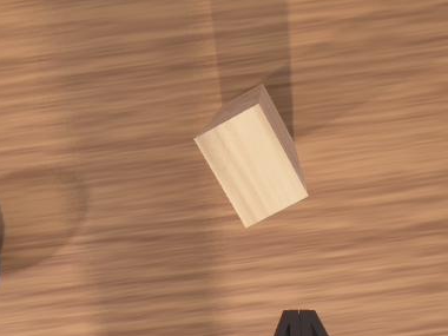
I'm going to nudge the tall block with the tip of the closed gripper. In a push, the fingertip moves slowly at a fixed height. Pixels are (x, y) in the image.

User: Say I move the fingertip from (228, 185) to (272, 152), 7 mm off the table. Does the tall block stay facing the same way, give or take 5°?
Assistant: No
